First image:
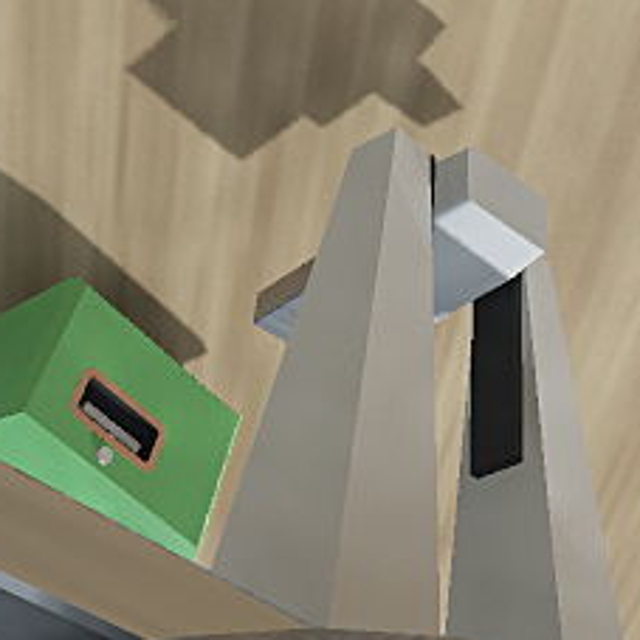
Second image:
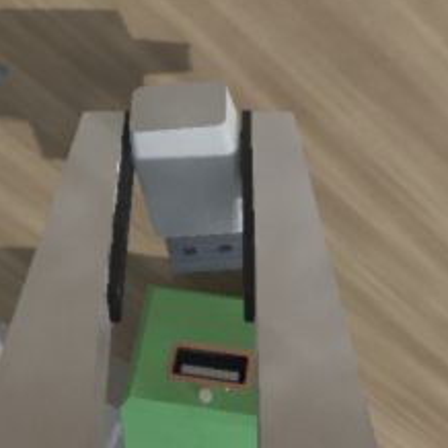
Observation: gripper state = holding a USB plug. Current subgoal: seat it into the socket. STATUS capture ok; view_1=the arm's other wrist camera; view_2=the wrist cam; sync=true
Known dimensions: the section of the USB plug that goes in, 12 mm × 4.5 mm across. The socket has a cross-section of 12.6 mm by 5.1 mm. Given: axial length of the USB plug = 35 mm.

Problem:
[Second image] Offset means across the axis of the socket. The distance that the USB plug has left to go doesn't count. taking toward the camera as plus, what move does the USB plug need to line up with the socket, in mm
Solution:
+2.3 mm
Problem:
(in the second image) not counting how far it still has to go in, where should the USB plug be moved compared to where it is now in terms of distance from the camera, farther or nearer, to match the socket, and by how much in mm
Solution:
nearer, 2.3 mm
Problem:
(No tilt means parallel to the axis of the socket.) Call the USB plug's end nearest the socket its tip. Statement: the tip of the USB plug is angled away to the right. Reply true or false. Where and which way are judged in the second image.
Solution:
true
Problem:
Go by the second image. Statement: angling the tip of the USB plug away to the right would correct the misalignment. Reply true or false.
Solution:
false
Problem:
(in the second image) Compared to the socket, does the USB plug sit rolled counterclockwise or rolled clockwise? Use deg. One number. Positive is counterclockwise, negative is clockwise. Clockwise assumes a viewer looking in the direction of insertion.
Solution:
8.6
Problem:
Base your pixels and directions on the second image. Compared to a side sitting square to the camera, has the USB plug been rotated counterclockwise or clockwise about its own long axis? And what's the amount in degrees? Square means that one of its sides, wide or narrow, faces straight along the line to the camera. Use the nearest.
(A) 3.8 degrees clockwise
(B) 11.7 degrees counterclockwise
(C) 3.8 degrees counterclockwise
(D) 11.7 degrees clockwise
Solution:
D
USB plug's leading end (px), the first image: (292, 330)
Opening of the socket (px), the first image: (119, 419)
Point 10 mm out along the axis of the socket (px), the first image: (175, 394)
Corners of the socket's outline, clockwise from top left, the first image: (91, 374), (159, 431), (146, 464), (75, 407)
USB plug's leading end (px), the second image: (212, 258)
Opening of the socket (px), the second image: (210, 365)
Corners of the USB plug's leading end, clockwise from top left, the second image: (174, 248), (251, 243), (252, 268), (173, 274)
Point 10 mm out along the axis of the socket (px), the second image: (209, 334)
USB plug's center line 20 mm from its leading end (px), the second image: (194, 176)
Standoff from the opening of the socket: 28.4 mm
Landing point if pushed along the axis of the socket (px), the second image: (214, 352)
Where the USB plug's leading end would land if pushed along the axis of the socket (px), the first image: (127, 405)
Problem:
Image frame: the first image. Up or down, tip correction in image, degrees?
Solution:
Up 5.3°
